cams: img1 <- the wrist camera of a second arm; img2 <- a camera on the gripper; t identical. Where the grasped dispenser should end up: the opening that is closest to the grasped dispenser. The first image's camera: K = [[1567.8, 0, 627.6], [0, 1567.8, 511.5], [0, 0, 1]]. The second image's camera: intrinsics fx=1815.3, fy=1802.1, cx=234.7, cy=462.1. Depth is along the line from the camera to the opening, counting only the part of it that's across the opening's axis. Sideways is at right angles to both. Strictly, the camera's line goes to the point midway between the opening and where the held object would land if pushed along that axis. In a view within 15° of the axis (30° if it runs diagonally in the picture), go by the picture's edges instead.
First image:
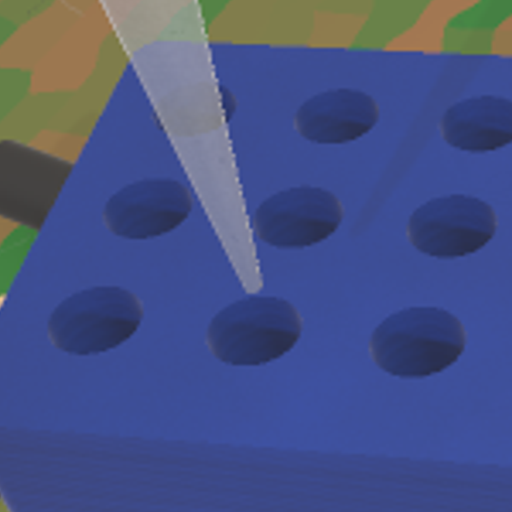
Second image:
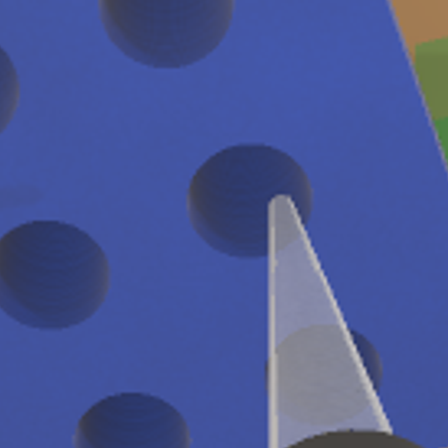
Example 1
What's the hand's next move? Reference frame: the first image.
Move the grasped dispenser 0.002 m left and 0.006 m to the far side. Then push it straight in.
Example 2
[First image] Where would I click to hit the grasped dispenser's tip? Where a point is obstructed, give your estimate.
(254, 287)
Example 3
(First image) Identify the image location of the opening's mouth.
(254, 330)
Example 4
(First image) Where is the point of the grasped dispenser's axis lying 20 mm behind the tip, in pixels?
(210, 166)
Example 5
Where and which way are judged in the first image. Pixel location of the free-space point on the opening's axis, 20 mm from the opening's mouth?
(216, 218)
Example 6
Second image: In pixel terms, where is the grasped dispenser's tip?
(281, 205)
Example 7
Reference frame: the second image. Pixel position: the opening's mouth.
(249, 202)
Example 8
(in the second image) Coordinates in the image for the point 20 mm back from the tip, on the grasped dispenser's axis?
(301, 305)
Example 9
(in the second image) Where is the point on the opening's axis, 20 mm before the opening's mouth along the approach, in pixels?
(259, 293)
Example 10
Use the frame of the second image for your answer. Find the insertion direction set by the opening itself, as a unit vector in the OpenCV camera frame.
[-0.04, -0.55, 0.83]
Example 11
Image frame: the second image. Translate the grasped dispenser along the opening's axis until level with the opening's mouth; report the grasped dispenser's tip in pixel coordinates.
(273, 152)
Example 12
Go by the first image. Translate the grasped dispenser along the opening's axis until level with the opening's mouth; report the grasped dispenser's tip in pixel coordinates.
(276, 355)
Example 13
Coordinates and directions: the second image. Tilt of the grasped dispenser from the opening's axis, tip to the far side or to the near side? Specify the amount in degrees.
0 deg
